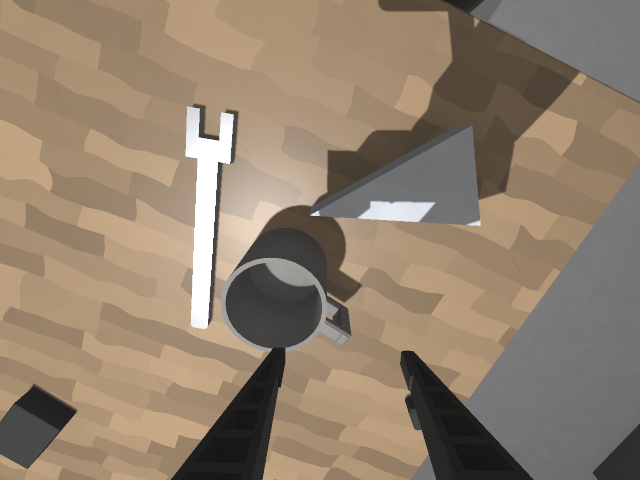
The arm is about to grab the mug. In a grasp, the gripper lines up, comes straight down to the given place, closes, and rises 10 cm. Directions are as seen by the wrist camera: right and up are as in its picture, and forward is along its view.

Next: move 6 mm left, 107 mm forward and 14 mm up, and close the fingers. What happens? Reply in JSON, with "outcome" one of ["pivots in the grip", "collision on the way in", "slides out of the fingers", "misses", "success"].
{"outcome": "success"}

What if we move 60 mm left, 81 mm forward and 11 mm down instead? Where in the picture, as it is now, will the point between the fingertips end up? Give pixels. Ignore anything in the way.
(254, 331)

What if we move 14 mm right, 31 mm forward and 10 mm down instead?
(362, 354)

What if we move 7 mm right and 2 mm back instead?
(358, 357)

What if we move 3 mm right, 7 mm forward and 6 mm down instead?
(348, 362)

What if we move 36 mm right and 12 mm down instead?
(415, 379)

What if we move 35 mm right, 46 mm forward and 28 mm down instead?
(392, 372)

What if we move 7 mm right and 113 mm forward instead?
(341, 307)

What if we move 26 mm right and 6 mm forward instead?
(391, 351)
